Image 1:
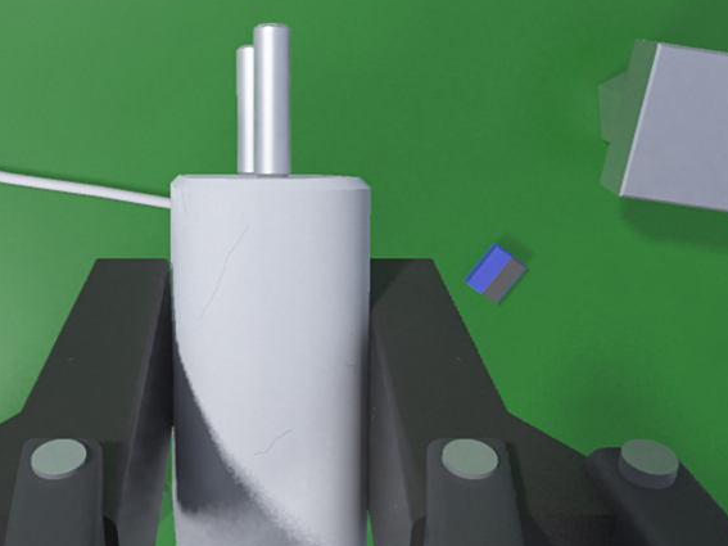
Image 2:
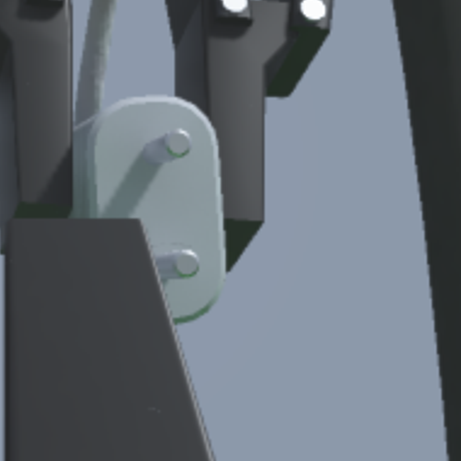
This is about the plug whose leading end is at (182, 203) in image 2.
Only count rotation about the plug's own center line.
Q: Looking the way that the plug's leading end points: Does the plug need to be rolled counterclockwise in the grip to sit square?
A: Yes
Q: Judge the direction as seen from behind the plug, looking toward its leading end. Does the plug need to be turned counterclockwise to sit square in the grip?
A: Yes
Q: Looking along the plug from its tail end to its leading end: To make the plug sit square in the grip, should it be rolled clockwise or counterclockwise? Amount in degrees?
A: Counterclockwise, 7.4°
